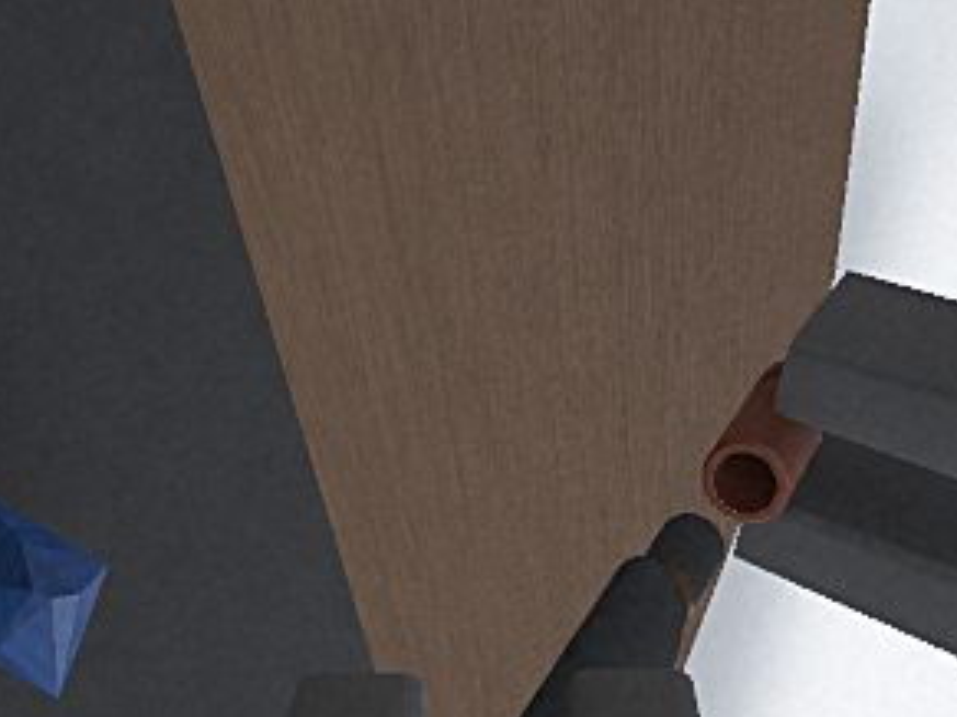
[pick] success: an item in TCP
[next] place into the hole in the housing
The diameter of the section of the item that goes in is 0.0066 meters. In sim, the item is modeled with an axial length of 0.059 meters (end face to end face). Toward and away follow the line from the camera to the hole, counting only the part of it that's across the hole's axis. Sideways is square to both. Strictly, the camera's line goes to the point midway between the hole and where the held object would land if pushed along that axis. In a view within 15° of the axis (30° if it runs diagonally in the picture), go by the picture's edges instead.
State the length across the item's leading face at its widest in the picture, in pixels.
67 px

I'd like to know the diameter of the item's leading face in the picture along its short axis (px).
58 px

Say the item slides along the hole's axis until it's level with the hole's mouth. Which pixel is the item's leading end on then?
(746, 456)

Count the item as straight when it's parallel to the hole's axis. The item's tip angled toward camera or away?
away

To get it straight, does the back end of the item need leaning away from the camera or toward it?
Away from the camera

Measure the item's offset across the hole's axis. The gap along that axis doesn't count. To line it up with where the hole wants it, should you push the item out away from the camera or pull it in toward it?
Push out

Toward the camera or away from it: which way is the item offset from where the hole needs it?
Toward

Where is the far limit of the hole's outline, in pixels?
(729, 507)

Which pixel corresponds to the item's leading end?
(692, 542)

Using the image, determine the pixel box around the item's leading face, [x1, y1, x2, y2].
[660, 511, 725, 572]

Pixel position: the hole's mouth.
(744, 483)

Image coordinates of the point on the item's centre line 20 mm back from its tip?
(630, 645)

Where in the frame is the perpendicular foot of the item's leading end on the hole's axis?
(691, 570)
